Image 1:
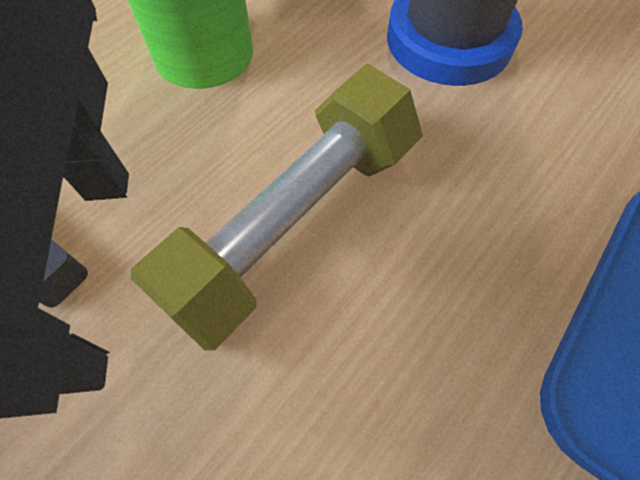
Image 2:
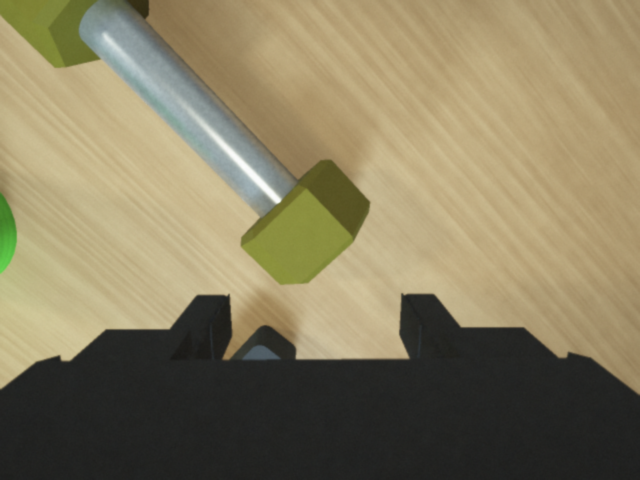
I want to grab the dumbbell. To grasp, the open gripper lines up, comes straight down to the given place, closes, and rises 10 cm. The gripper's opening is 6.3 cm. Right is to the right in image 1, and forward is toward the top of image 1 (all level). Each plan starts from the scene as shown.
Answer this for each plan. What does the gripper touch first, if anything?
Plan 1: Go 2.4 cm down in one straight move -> Nothing
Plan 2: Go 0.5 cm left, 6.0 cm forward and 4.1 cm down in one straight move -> The dumbbell
